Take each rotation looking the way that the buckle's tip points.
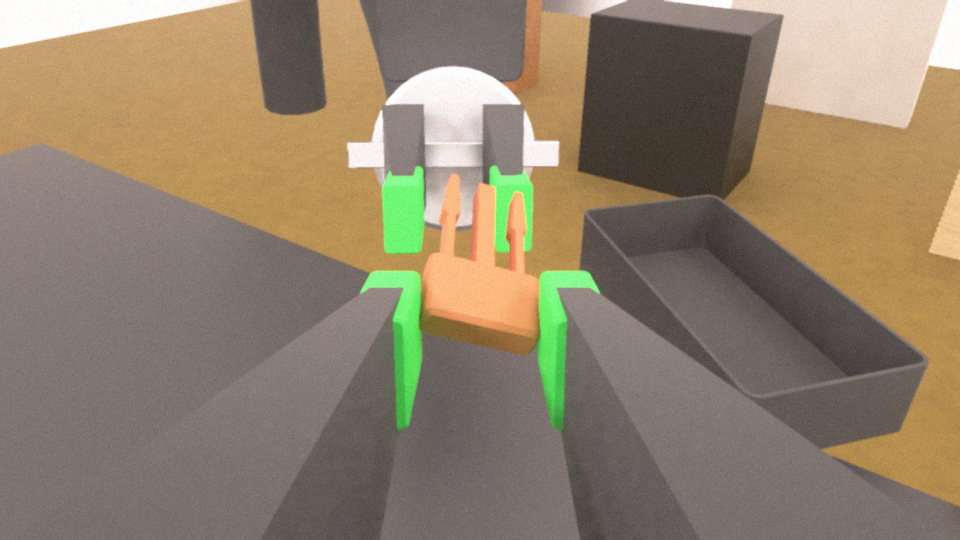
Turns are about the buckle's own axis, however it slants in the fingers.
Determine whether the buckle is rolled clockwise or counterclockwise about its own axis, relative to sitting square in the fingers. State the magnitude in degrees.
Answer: 18° clockwise
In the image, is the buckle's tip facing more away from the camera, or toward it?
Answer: away
